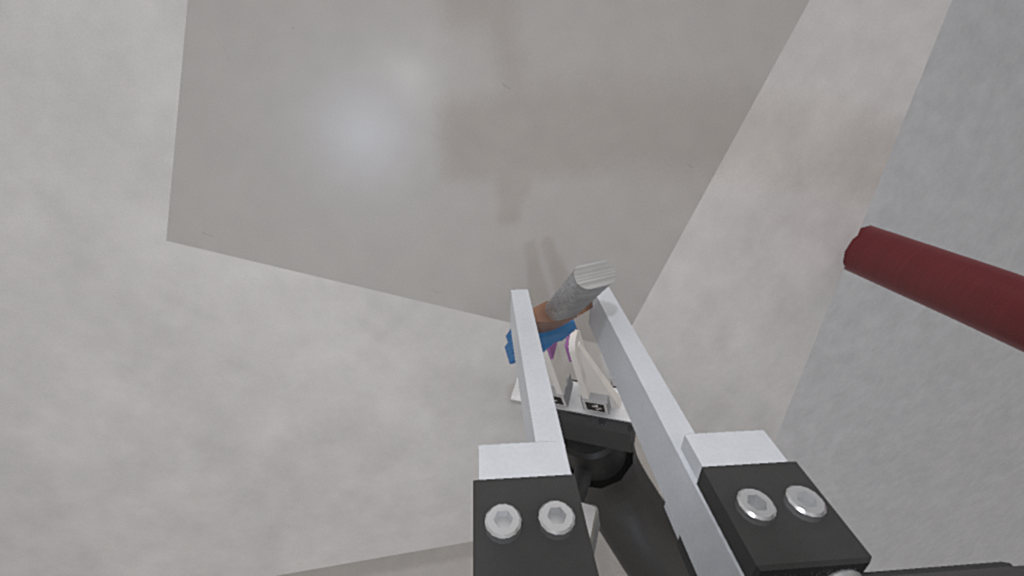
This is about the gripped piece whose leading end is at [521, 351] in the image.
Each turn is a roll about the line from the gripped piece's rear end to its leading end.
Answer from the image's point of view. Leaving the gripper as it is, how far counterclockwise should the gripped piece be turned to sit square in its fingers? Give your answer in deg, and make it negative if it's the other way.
-14

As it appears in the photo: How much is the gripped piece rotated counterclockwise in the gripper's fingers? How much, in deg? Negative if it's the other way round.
14

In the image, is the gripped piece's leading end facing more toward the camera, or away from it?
Away

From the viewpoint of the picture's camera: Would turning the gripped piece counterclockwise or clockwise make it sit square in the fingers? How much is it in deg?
14° clockwise
